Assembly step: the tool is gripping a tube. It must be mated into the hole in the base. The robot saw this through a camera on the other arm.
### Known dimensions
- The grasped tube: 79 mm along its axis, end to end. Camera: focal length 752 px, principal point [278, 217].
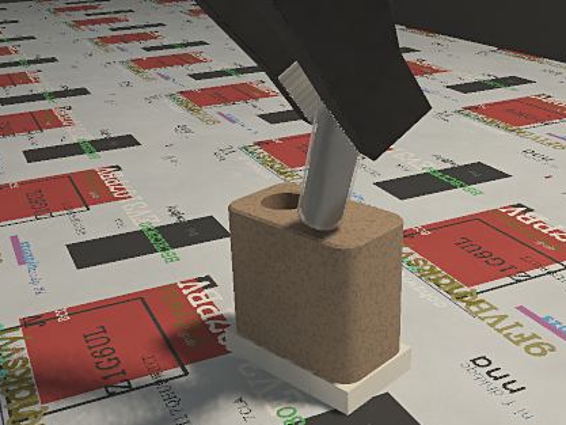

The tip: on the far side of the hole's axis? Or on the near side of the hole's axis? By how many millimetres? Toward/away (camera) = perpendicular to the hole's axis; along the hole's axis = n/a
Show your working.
Tip at [321, 213], hole at [284, 200]
Gap along the axis ≈ 5.6 mm
Pushed straight in, it lands at [321, 227]
Its miss has a component of 28.3 px to the near side
Scale that way ≈ 0.99 px/mm
Offset = 28.3 / 0.99 = 28.6 mm
Answer: 28.6 mm to the near side
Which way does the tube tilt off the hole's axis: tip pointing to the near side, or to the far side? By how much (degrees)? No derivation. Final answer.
25° to the far side
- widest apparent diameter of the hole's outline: 48 px
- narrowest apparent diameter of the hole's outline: 18 px
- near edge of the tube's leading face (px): [320, 230]
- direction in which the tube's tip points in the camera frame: [-0.11, 0.67, 0.73]
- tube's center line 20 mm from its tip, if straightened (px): [320, 162]
